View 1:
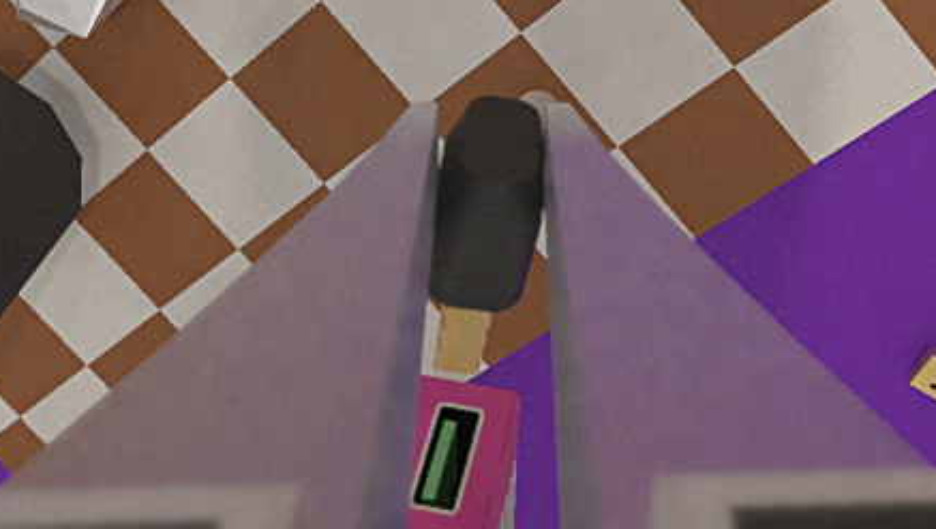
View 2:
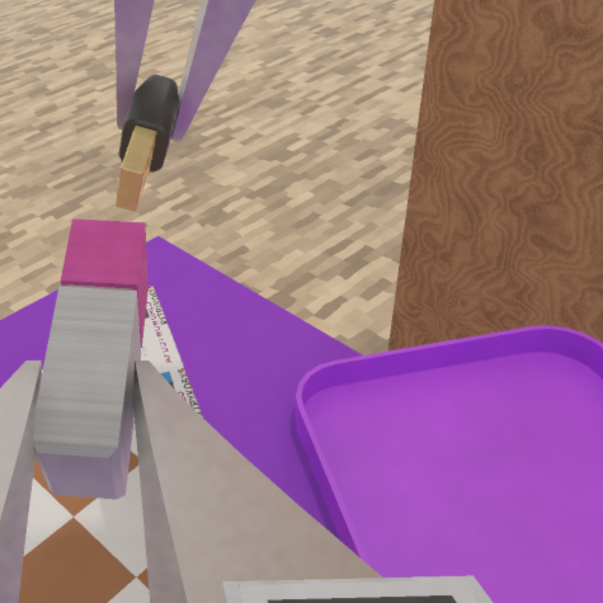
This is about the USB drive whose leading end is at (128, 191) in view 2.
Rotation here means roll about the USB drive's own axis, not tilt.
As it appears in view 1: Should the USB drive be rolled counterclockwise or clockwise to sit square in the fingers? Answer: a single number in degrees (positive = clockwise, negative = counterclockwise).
-3.4
